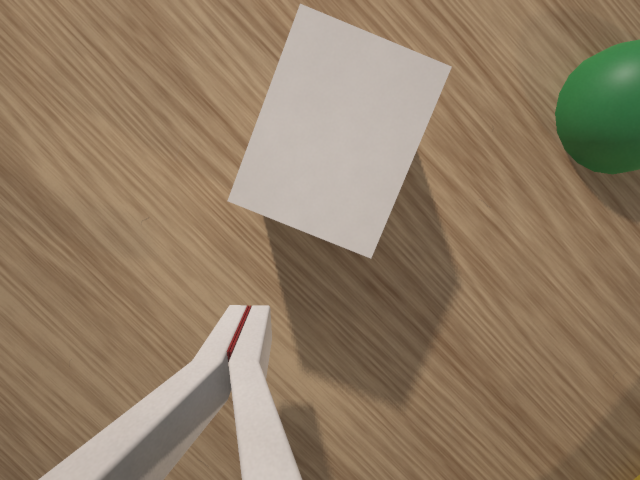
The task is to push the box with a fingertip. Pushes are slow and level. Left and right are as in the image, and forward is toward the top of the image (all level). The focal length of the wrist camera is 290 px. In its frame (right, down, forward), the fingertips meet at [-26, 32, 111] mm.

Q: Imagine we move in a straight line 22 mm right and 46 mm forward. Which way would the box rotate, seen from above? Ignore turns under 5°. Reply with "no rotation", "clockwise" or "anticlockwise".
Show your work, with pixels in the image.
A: The push goes from [250, 322] to [308, 200].
In the image, it goes mostly up.
The center of mass is at [334, 152]. Projected to the push's height, it's at [335, 146].
The push's line passes through the center of mass.
Pushing up, through the center of mass, slides it with almost no turn.
Answer: no rotation
